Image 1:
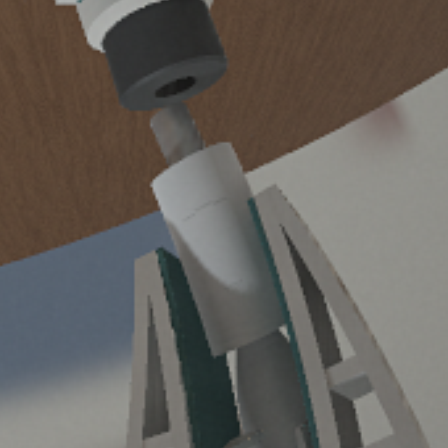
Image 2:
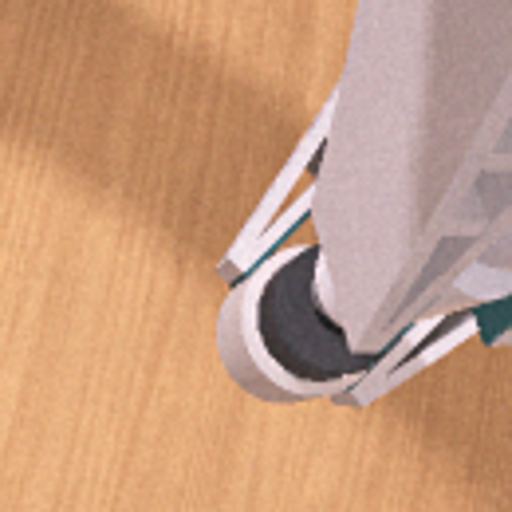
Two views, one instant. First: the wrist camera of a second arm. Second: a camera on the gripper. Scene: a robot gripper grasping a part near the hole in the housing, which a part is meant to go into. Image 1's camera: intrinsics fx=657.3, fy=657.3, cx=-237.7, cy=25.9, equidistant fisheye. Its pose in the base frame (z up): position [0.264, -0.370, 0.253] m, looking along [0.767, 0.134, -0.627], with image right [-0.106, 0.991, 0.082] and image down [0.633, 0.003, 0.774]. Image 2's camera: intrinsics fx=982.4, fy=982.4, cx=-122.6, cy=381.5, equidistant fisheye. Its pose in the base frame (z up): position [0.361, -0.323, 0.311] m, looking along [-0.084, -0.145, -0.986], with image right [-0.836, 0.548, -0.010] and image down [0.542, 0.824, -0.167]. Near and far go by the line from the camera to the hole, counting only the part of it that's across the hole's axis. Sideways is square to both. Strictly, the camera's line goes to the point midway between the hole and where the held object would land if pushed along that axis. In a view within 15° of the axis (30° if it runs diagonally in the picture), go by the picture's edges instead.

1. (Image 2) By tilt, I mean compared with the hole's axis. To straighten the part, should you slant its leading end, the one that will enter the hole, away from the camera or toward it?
away
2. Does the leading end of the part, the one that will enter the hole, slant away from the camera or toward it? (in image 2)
toward
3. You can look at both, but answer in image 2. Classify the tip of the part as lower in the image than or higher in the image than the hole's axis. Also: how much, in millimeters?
2 mm higher
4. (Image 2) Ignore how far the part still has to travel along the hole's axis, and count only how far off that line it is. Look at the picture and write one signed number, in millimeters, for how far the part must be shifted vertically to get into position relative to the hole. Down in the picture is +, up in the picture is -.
+2 mm
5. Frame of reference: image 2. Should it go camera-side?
No.
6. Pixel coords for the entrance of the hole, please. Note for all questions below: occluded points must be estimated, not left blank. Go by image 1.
x=175, y=87
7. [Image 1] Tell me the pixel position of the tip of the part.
x=167, y=112
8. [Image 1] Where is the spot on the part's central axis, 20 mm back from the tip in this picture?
x=237, y=281
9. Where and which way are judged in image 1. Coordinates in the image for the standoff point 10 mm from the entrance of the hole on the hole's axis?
x=201, y=172
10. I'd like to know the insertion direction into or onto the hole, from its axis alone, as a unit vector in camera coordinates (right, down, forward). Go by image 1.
[-0.06, -0.86, 0.50]
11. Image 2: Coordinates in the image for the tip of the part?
x=330, y=294
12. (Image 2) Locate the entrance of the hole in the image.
x=338, y=307
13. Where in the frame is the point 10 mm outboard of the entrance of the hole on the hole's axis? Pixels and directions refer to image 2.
x=372, y=291
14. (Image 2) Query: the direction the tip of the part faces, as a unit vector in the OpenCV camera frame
[-0.01, 0.09, 1.00]
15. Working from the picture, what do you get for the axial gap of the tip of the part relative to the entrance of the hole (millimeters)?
3
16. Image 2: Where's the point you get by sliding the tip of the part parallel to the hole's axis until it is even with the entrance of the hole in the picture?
x=323, y=298
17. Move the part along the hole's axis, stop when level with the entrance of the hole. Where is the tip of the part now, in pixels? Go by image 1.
x=160, y=91
